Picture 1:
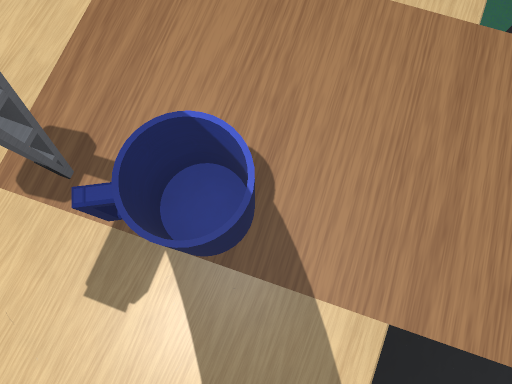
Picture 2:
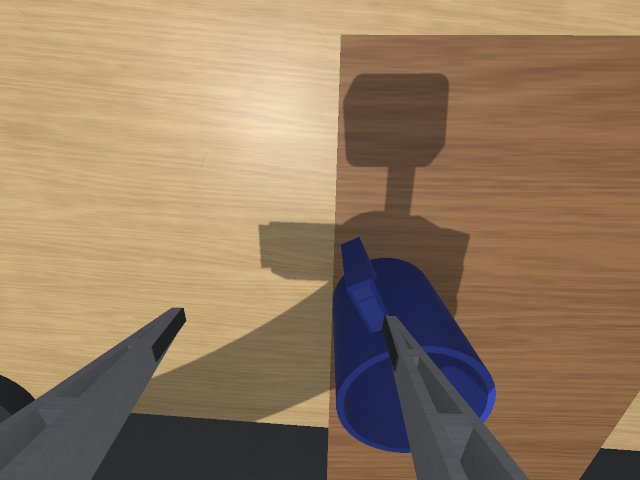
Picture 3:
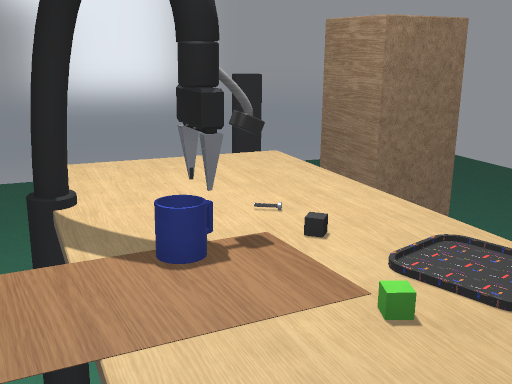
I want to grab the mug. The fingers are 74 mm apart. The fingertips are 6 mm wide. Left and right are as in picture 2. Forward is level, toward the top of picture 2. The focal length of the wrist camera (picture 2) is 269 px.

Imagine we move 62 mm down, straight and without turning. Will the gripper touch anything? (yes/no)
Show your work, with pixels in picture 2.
Path of the gripper's tip: (283, 318) to (299, 247)
Height above the table: 86 mm to 24 mm
After 18 mm, a finger hits the mug at (374, 297).
Answer: yes

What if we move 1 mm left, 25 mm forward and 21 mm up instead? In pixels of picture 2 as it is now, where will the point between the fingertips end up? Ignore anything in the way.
(262, 295)

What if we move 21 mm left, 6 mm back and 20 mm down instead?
(243, 299)
